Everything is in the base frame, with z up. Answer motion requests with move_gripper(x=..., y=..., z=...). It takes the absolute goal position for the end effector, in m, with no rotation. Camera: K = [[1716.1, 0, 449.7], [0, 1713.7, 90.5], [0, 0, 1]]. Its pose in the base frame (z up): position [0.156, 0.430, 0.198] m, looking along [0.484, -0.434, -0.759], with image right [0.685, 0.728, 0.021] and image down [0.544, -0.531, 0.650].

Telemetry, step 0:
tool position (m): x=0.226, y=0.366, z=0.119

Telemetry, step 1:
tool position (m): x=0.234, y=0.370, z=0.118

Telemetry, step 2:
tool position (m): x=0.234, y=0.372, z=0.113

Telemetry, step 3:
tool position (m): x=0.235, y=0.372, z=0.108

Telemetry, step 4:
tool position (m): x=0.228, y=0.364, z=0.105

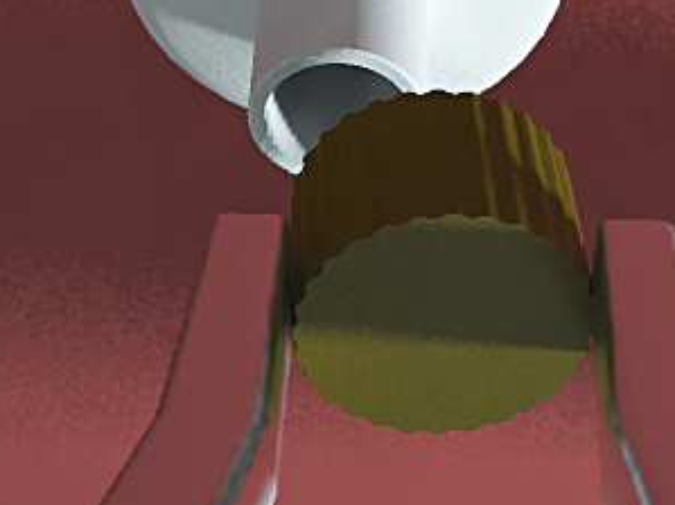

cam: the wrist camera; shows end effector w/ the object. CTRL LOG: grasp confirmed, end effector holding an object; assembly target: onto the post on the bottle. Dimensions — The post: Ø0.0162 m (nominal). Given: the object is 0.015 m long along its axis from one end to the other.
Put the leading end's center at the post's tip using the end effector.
move_gripper(x=0.223, y=0.358, z=0.094)
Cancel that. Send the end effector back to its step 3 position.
move_gripper(x=0.235, y=0.372, z=0.108)
